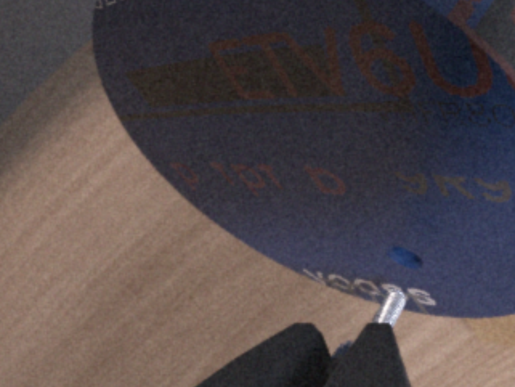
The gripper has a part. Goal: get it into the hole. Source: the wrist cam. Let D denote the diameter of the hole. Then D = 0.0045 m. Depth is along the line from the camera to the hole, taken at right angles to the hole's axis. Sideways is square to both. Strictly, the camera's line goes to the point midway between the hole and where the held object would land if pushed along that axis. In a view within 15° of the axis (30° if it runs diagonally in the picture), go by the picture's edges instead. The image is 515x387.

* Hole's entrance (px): (404, 257)
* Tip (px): (396, 298)
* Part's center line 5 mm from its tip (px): (384, 319)
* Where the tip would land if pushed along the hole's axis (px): (410, 265)
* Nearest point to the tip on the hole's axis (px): (390, 291)
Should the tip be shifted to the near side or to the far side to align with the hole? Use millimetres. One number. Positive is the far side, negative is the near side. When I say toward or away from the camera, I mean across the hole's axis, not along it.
-2
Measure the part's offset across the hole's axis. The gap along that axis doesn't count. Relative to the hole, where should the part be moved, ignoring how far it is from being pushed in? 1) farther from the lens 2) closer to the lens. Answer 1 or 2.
2
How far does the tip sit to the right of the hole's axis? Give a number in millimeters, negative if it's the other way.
1
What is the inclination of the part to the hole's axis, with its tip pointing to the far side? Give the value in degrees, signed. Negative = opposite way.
30.3
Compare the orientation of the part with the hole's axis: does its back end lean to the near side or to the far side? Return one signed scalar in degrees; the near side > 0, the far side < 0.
30.3
